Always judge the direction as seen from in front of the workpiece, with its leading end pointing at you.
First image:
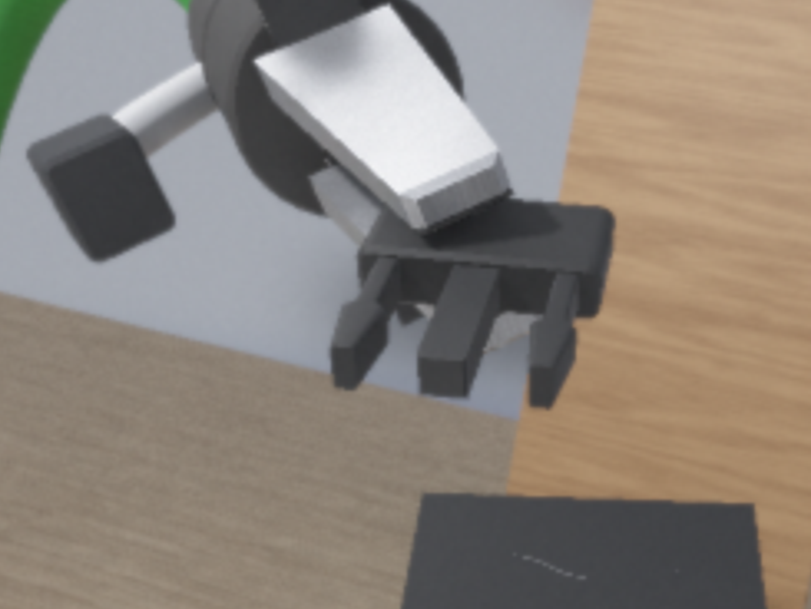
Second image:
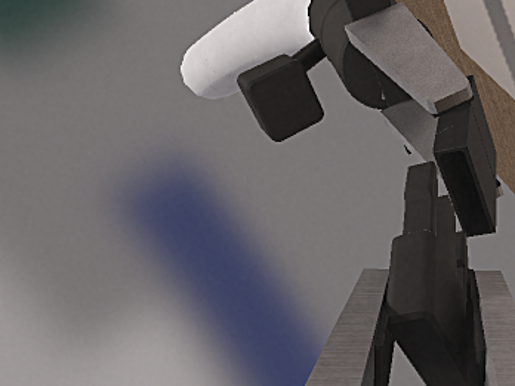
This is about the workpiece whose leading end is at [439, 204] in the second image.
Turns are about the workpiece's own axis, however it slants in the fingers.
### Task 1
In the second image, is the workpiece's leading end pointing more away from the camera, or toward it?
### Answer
Away
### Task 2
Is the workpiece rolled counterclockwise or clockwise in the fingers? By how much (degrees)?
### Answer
Clockwise, 19°
